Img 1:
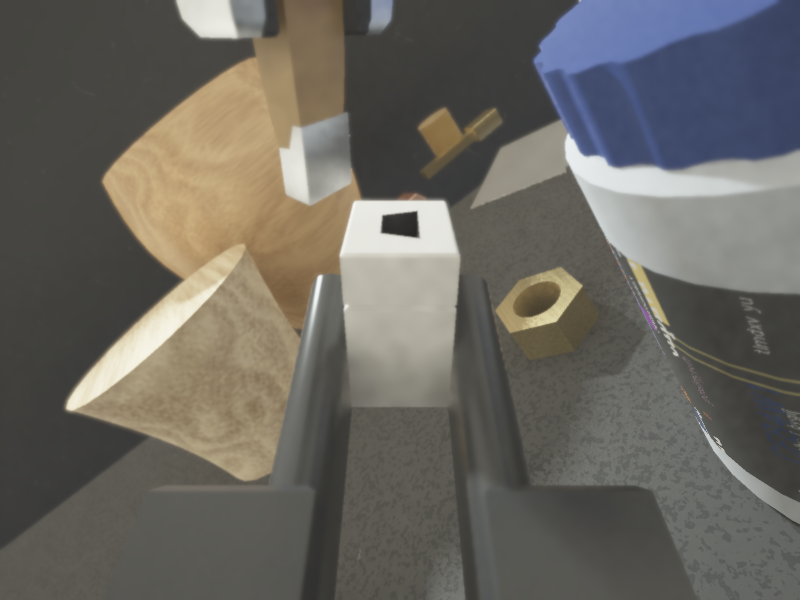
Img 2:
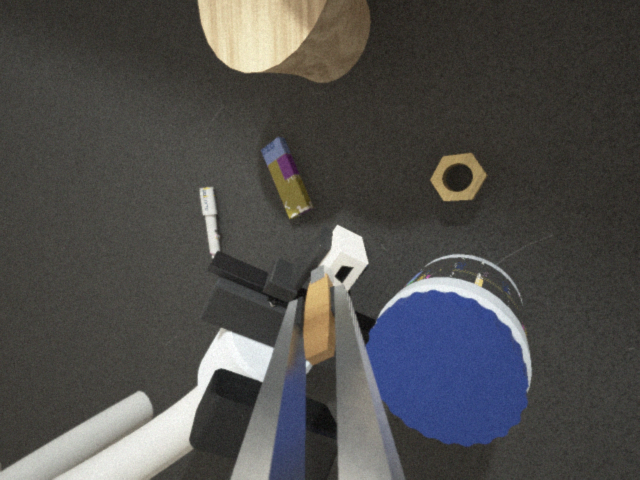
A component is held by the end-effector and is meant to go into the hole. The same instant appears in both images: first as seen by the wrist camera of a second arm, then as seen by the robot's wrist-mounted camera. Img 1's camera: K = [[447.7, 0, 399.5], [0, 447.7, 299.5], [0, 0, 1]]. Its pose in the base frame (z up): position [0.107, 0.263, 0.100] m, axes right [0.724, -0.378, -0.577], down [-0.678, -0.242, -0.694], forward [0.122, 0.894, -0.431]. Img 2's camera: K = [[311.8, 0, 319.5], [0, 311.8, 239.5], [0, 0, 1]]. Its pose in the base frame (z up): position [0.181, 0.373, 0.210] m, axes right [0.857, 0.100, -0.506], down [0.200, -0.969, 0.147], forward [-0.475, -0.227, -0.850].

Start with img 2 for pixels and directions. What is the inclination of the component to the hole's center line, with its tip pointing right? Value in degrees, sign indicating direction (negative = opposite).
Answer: 1

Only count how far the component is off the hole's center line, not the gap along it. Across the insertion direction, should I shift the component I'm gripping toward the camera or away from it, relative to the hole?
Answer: I should shift it away from the camera.

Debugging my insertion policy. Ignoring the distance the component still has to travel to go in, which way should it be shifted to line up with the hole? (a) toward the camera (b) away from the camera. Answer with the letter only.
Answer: b

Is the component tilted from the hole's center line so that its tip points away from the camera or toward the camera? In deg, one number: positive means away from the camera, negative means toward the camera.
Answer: -1

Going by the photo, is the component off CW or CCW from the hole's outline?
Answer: It's off 27° CW.

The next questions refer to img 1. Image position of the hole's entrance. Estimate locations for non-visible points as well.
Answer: (400,223)

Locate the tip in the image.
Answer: (316,191)

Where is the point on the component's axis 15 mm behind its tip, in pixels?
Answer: (304,71)

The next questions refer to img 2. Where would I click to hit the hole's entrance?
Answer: (343,273)

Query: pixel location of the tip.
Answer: (320,271)

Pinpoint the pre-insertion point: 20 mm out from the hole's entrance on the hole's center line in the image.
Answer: (346,300)

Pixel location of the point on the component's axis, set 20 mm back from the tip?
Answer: (320,300)

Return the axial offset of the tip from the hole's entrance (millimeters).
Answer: 5

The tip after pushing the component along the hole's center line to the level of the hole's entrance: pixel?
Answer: (320,265)

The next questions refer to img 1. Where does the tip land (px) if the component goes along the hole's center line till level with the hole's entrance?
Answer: (320,226)

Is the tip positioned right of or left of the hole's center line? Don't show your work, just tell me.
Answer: left

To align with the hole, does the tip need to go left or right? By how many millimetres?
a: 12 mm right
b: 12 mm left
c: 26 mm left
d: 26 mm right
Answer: a

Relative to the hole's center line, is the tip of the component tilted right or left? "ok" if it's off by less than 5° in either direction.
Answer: ok

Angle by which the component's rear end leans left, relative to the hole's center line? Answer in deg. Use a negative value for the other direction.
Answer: 0
